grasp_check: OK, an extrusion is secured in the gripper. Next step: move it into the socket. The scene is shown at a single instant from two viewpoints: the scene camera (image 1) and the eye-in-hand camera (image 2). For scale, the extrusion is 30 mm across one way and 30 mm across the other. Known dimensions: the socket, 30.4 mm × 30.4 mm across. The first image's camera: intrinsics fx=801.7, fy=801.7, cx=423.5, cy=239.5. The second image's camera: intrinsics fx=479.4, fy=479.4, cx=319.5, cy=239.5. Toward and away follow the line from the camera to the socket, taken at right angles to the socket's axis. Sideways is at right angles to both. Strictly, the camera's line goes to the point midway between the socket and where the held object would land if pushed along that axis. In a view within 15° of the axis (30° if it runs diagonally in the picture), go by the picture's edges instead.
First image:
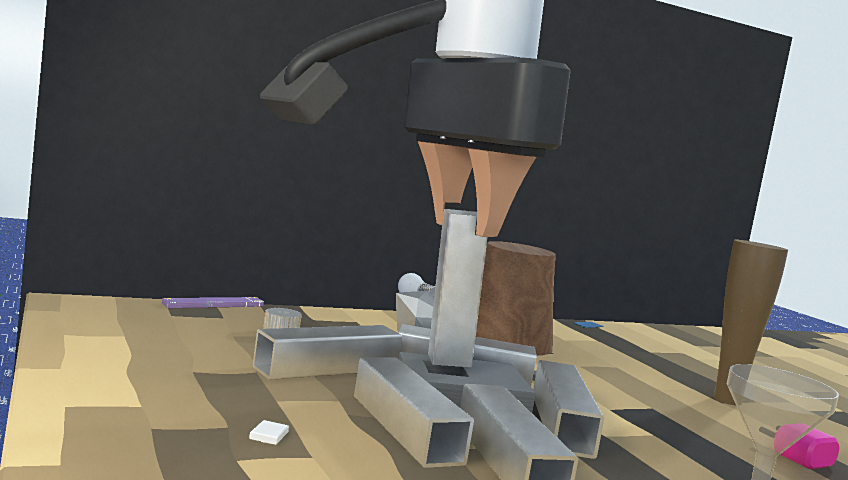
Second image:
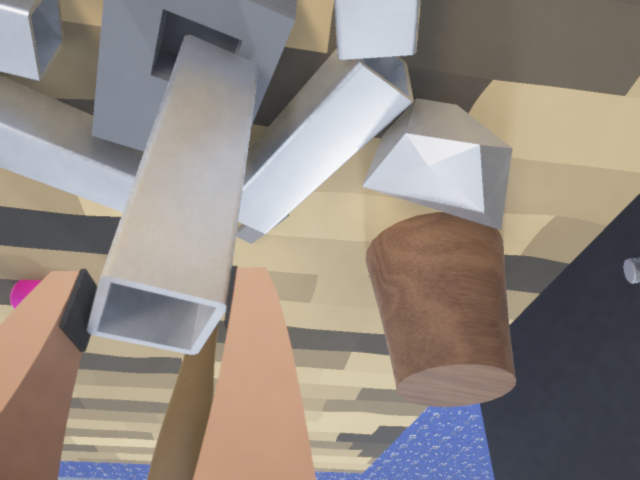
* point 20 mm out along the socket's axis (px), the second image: [186, 88]
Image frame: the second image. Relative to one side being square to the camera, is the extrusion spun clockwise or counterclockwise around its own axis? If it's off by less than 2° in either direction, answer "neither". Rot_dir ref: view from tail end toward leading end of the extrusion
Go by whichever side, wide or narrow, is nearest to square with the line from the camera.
clockwise
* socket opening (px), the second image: [195, 58]
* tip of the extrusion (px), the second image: [212, 80]
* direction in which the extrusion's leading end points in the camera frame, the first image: [-0.11, 0.98, 0.14]
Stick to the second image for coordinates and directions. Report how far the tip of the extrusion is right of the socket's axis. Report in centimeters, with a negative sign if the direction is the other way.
0.88
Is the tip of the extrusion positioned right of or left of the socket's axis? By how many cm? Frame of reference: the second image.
0.88 cm right
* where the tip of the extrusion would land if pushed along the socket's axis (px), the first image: [448, 365]
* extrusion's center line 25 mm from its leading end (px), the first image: [453, 327]
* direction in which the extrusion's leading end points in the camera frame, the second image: [-0.01, -0.76, 0.65]
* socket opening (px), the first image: [445, 368]
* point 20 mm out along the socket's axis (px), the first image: [449, 342]
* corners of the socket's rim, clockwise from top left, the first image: [422, 360], [461, 364], [469, 377], [428, 372]
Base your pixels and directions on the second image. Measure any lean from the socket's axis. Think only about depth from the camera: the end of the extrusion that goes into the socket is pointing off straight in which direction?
Away from the camera
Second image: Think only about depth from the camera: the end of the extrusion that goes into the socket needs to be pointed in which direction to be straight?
Toward the camera
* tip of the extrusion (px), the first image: [449, 359]
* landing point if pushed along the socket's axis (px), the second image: [214, 74]
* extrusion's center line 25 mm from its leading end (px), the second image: [203, 117]
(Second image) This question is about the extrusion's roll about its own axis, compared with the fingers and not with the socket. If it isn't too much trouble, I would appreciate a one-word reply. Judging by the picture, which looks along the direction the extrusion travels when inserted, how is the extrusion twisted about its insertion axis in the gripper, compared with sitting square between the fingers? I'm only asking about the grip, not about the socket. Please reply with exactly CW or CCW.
CW
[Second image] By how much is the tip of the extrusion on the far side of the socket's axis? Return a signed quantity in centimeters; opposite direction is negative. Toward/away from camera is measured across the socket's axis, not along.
0.41
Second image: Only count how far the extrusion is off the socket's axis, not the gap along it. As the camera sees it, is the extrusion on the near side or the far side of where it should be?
the far side
